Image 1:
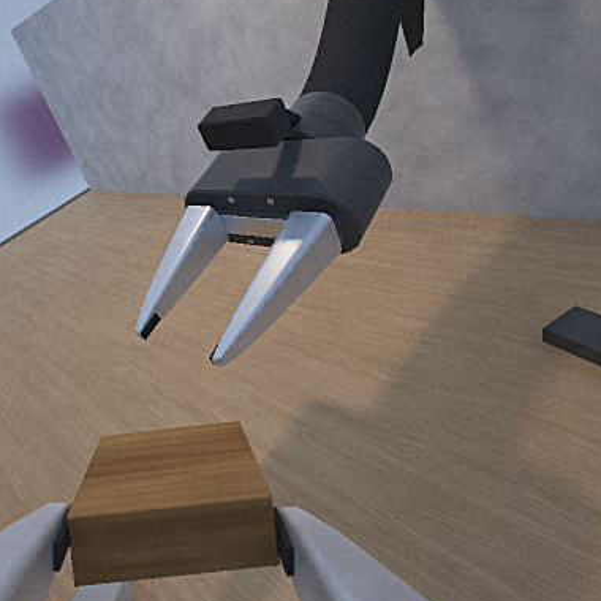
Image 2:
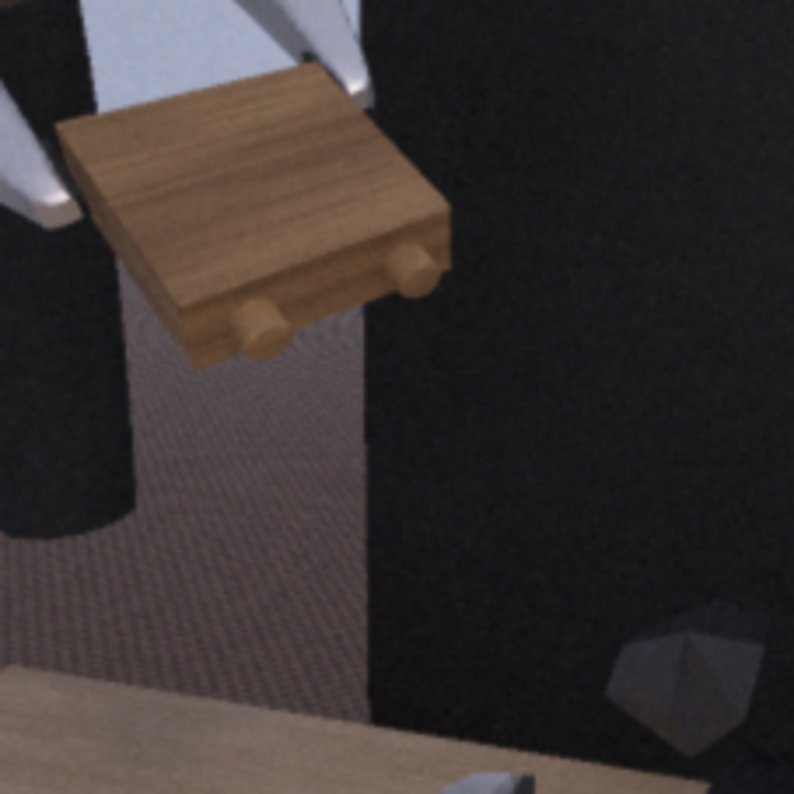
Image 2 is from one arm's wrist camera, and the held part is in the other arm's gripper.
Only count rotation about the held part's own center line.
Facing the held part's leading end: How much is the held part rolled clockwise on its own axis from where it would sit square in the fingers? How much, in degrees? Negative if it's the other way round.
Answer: 7.0

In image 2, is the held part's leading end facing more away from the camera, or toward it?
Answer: toward

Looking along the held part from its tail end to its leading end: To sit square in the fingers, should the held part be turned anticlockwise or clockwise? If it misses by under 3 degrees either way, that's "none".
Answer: clockwise

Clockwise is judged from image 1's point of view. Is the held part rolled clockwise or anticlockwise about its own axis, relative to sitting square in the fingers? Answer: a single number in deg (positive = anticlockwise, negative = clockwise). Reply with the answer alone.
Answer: 7.0

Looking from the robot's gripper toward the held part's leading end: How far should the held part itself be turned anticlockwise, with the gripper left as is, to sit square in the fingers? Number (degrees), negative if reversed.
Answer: -7.0
